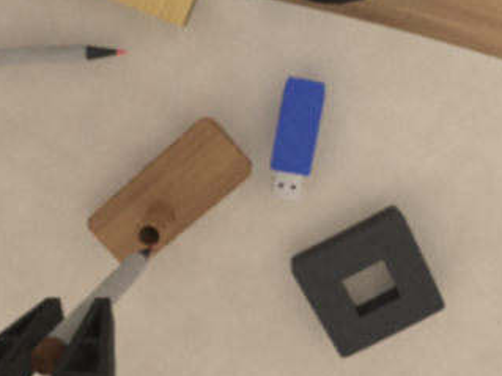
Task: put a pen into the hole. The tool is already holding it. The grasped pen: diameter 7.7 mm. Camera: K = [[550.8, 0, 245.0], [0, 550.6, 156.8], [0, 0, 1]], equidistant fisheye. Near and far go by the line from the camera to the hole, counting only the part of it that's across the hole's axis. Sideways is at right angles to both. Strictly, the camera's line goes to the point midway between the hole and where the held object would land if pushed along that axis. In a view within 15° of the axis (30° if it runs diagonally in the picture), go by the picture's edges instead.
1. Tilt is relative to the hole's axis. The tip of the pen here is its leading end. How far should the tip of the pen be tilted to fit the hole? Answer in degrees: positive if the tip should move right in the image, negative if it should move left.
-6.9°

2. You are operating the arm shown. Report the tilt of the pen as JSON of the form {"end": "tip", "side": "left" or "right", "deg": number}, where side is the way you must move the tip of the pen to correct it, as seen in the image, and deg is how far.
{"end": "tip", "side": "left", "deg": 6.9}

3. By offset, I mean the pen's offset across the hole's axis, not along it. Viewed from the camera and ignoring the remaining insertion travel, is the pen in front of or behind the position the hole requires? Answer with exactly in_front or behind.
behind

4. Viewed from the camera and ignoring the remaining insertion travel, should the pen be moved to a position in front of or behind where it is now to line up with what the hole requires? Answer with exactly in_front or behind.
in_front

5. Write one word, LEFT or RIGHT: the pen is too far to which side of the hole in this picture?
RIGHT
